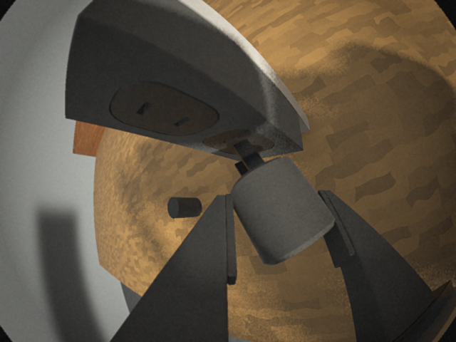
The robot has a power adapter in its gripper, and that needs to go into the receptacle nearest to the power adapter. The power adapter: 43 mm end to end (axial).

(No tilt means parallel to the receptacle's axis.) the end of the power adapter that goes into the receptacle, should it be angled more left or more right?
right
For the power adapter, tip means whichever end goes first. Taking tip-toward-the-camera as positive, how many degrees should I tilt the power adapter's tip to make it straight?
21 degrees
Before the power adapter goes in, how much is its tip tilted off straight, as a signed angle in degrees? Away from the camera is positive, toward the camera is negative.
+21°
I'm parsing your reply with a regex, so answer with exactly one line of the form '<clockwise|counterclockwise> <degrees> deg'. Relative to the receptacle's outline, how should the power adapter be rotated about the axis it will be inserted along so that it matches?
counterclockwise 41 deg
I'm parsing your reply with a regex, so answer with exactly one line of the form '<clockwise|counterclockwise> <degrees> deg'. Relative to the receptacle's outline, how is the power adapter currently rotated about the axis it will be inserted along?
clockwise 41 deg
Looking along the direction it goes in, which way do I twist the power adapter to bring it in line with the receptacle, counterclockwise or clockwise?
Twist it 41° counterclockwise.
